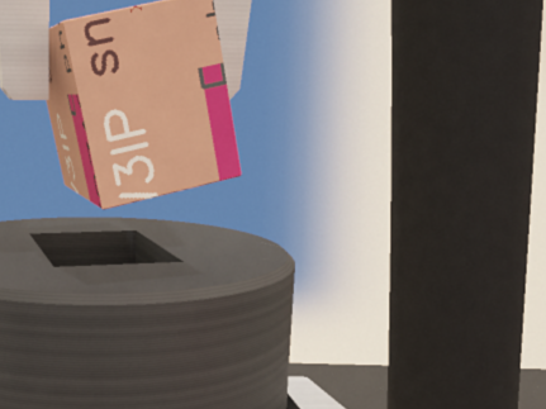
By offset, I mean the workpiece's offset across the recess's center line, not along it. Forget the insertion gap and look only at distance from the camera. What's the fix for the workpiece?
Move it away from the camera.

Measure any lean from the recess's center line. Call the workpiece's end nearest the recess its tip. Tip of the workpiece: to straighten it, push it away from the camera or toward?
Toward

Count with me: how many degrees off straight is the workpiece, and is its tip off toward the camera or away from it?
2.7 degrees, away from the camera.

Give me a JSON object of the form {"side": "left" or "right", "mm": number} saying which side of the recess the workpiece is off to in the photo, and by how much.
{"side": "right", "mm": 6.5}

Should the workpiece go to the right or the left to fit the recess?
It should go to the left.

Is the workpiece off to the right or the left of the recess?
It's off to the right.

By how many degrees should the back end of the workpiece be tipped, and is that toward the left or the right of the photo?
12.0°, toward the right.

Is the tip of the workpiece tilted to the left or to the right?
The tip is tilted to the right.

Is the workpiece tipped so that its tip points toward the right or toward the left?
Its tip points toward the right.
